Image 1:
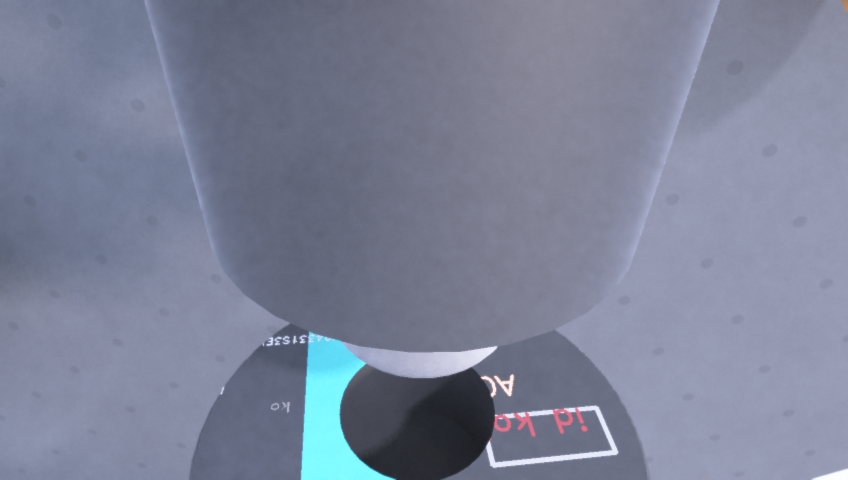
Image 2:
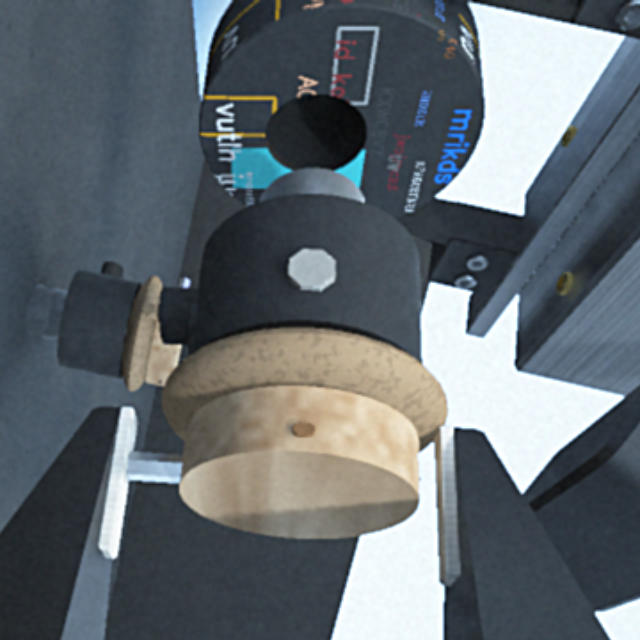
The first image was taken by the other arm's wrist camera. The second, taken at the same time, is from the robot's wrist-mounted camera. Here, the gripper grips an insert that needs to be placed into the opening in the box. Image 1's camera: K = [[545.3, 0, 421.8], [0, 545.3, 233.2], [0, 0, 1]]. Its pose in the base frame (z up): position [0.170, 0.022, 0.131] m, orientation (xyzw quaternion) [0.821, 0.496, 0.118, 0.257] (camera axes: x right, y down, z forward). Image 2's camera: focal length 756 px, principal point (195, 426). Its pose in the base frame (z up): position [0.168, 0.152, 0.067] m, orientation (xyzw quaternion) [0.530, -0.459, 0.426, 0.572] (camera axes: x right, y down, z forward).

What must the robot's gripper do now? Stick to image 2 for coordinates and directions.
It's lined up and straight, so guide it straight in.
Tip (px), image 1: (420, 308)
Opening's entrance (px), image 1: (417, 407)
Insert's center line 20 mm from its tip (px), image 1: (425, 155)
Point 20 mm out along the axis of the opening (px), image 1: (421, 302)
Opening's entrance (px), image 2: (315, 136)
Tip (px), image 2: (311, 205)
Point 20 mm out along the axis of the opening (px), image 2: (312, 210)
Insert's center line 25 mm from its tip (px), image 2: (306, 310)
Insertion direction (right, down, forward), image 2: [0.10, -0.89, 0.44]
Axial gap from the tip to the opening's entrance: 19 mm
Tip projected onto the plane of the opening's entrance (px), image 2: (314, 136)
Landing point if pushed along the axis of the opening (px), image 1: (417, 406)
